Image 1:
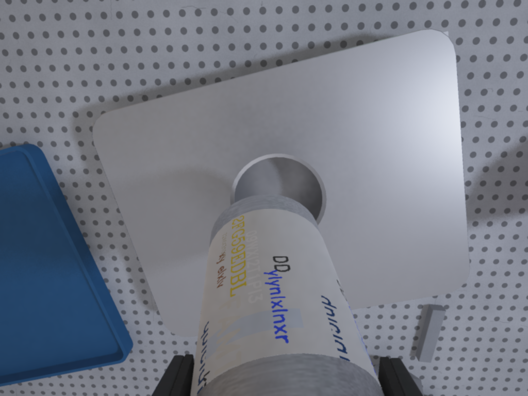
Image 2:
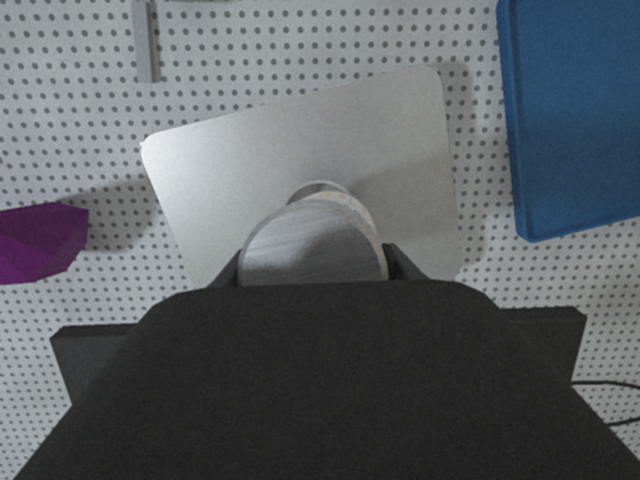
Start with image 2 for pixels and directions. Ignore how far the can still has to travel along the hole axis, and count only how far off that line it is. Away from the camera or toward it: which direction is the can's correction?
Away from the camera.

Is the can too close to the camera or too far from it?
Too close

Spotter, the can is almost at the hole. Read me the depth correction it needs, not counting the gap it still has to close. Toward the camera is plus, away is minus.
-4.0 mm

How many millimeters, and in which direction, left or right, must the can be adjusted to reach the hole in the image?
5.6 mm, left

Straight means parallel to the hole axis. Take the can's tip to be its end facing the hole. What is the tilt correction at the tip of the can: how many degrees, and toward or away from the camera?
11° toward the camera

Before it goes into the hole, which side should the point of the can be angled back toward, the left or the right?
It should be angled back toward the left.
